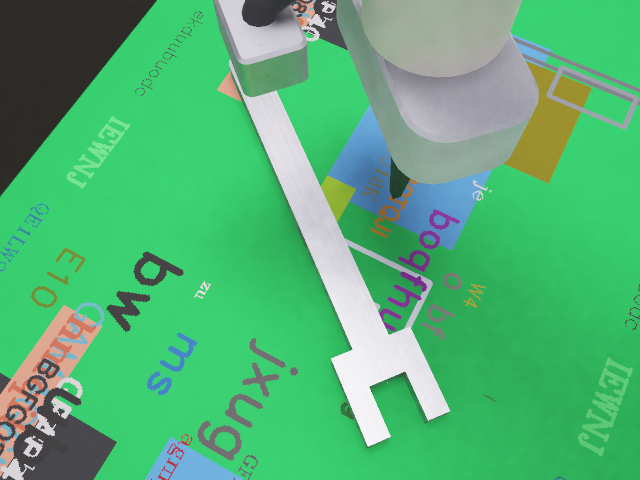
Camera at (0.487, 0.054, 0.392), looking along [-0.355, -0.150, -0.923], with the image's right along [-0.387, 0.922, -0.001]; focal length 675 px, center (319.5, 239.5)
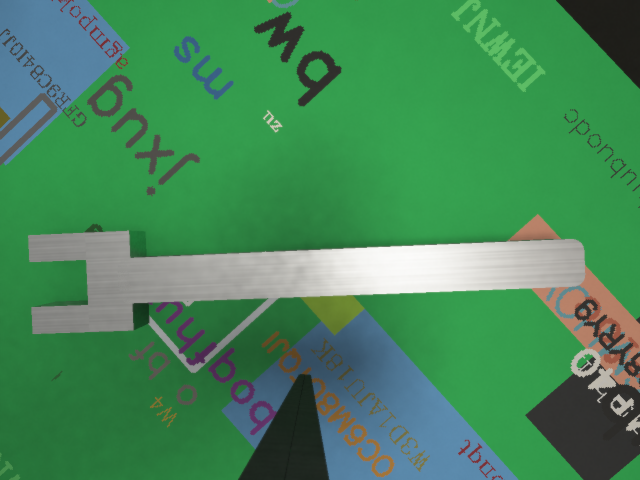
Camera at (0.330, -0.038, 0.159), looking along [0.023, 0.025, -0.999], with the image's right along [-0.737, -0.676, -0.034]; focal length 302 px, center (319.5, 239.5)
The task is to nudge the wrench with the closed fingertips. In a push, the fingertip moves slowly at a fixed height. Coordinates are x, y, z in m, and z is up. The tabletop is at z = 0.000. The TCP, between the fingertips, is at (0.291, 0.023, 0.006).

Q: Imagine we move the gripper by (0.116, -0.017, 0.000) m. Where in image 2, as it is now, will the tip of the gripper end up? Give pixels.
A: (161, 200)

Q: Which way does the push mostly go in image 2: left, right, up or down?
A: up

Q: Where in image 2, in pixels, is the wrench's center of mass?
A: (275, 273)

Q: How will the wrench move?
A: It slides, and turns clockwise by about 20° (seen from above).
